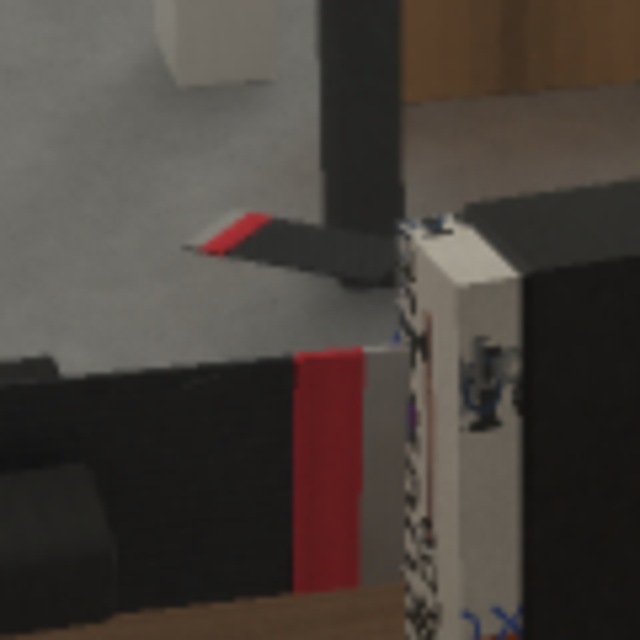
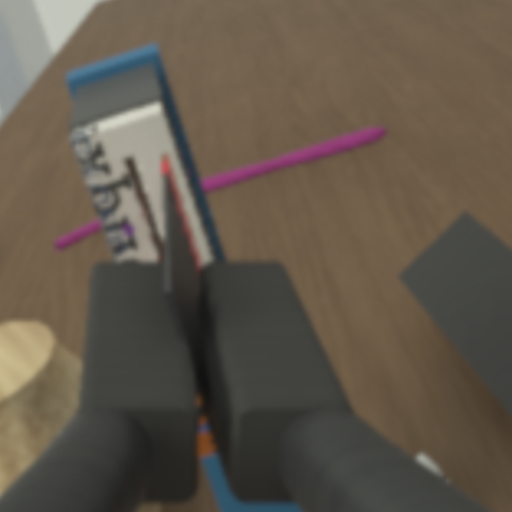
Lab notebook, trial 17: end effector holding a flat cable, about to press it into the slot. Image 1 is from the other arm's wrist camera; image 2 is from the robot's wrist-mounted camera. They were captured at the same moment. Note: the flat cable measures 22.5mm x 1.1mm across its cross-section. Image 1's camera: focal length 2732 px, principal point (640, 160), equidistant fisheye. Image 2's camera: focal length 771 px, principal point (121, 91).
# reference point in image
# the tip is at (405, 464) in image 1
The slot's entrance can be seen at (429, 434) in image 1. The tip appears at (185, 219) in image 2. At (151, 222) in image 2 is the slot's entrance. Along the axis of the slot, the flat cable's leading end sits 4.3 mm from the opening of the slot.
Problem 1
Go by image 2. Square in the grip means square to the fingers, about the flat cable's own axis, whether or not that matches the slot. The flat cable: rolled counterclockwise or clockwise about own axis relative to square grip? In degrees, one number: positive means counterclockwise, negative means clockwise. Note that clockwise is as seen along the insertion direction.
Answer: 18
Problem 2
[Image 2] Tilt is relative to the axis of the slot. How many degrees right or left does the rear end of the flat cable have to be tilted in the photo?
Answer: 3° right.
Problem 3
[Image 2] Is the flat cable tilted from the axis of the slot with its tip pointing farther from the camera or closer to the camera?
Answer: Farther
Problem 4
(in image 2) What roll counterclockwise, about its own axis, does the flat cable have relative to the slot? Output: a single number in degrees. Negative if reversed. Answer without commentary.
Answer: -1
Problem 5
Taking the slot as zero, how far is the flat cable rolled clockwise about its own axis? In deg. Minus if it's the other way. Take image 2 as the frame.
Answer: 1
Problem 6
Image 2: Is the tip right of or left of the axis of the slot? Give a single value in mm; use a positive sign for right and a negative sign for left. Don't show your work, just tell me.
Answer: 5.5
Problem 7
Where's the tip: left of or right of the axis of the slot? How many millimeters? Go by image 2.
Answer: 5.5 mm right
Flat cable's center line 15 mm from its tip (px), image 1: (234, 483)
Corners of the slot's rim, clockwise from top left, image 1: (424, 312), (431, 319), (434, 552), (428, 545)
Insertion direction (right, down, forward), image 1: [0.91, -0.13, 0.38]
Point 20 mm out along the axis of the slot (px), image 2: (158, 280)
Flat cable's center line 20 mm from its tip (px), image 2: (190, 275)
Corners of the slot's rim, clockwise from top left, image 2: (124, 160), (133, 157), (177, 282), (168, 284)
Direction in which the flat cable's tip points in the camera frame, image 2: [0.05, -0.21, 0.98]
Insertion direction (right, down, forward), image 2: [-0.01, -0.24, 0.97]
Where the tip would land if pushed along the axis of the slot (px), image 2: (183, 208)
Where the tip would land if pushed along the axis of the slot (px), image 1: (452, 456)
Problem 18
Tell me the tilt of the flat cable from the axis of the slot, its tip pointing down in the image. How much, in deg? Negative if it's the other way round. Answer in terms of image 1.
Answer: 4
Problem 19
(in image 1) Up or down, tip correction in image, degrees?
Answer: Up 4°
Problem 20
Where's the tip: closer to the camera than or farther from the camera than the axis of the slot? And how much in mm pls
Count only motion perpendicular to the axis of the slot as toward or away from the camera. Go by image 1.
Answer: 5.2 mm closer
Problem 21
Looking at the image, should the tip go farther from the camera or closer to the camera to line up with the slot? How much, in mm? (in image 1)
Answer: 5.2 mm farther
